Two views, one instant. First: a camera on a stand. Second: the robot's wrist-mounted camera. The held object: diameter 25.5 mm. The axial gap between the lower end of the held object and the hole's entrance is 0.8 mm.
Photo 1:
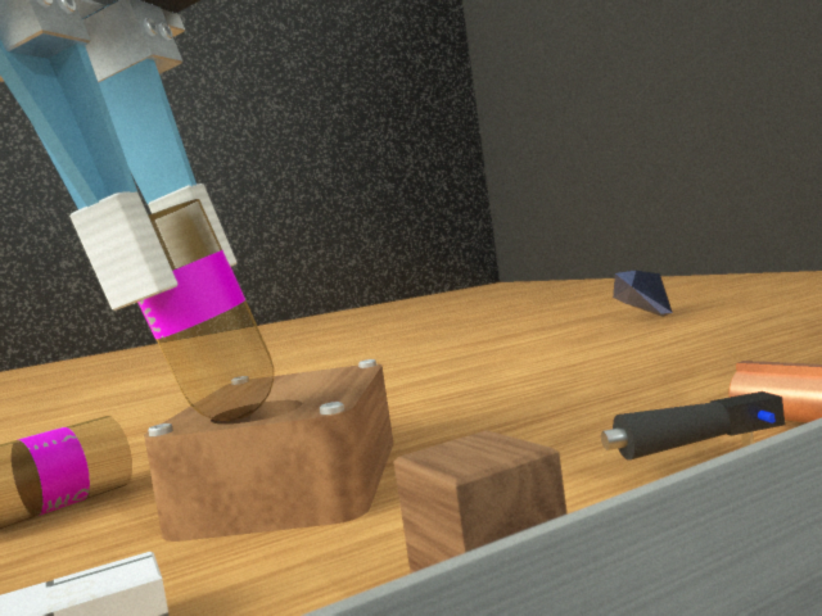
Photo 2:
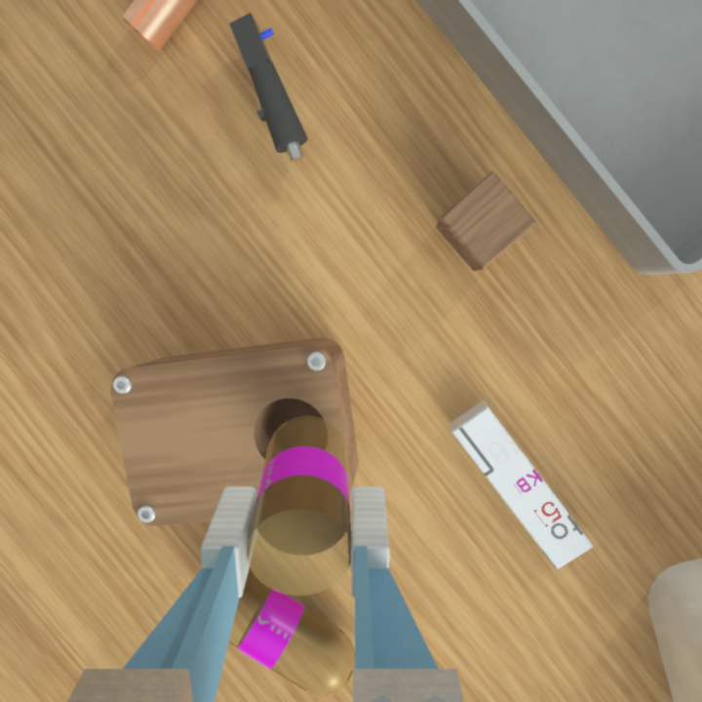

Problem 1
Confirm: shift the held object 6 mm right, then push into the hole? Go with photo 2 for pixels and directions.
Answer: Not yet. That move goes the wrong way. Swing the held object's back end 8° left and 12° up in the image, pivoting on its tip. Shift the held object 6 mm left. Then guide it straight in.
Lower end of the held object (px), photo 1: [246, 414]
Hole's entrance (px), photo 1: [257, 411]
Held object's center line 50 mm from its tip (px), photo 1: [168, 248]
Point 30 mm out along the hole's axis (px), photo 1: [240, 308]
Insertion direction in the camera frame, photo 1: [0.14, 0.99, 0.08]
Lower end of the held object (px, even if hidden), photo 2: [308, 436]
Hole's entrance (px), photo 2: [290, 435]
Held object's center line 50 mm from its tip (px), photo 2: [301, 530]
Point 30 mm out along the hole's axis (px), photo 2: [267, 463]
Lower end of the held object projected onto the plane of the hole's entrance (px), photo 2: [308, 436]
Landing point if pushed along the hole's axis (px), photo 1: [246, 417]

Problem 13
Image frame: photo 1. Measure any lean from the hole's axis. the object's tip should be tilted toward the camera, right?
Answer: yes

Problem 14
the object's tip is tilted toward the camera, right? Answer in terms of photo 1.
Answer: no

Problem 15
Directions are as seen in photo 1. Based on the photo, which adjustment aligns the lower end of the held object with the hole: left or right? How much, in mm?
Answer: Right, 3 mm

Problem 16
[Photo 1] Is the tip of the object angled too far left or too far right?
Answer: Too far right

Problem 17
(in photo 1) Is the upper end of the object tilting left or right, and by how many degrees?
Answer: Left, 15 degrees
